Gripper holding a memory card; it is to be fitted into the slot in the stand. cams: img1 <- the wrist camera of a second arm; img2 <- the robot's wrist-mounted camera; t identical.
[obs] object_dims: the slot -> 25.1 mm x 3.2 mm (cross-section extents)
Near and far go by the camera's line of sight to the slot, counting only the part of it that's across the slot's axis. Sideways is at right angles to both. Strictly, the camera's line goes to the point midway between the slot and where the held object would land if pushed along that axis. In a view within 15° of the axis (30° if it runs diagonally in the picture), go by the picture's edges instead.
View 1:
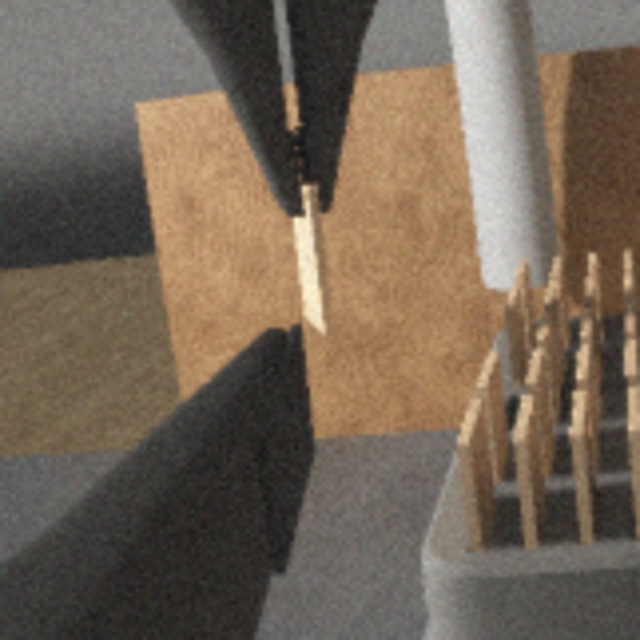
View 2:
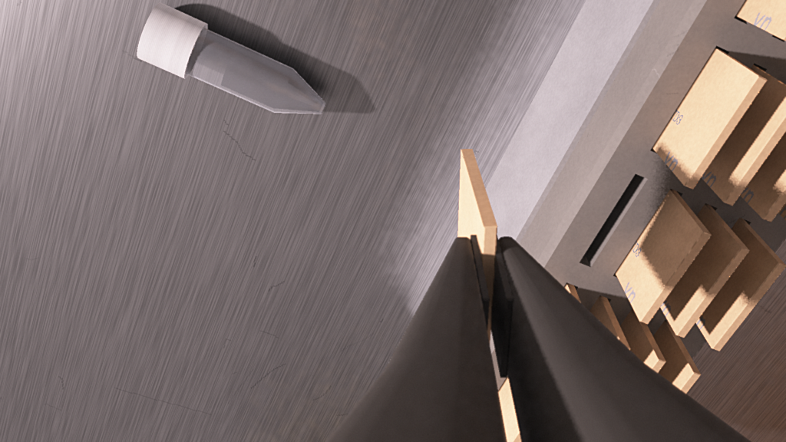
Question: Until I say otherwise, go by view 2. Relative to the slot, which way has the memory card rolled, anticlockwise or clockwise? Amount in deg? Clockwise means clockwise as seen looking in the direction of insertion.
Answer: anticlockwise, 23°
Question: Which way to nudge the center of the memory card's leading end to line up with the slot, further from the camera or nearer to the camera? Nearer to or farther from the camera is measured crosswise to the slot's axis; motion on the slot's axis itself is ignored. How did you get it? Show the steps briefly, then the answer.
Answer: View 2: leading end at [464, 206], slot at [612, 222]
View 1: leading end at [319, 325], slot at [511, 412]
Let g be the gap along the axis, d the offset away from view 2's camera, and s the offset to the right in view 2
s ≈ -27.3 mm
In view 2 it looks -15.7 mm out along the axis: 0.53 g + 0.84 d + 0.13 s = -15.7
In view 1 it looks 23.5 mm out along the axis: 0.95 g - 0.23 d + 0.2 s = 23.5
Solving: g = 23.4 mm, d = -29.2 mm
Answer: further
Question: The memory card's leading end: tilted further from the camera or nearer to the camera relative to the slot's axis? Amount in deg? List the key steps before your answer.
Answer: Leading end at [464, 206]
10 mm back along its center line: [470, 230]
If it were straight, that would be at [468, 231]
The difference has a component of 0.2 px nearer to the camera
At about 4.88 px/mm, that's 0.2 / 4.88 = 0.0 mm
Its rear end leans asin(0.0 / 10) = 0° that way
Answer: 0°
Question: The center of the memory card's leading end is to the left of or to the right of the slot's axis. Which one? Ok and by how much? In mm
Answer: left, 27.3 mm
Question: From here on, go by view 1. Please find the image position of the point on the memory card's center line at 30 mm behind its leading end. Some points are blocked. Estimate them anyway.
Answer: [303, 191]
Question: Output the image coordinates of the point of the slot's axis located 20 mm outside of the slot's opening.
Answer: [501, 324]
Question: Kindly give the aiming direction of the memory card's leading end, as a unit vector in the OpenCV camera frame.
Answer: [0.09, 0.98, 0.20]
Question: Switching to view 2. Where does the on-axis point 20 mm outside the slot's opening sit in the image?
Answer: [637, 266]
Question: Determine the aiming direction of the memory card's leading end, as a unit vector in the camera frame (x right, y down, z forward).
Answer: [-0.02, -0.45, 0.89]
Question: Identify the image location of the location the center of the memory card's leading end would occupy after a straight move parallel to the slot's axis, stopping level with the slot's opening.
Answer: [455, 160]
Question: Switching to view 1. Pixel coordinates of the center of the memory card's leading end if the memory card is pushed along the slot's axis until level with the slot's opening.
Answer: [334, 425]
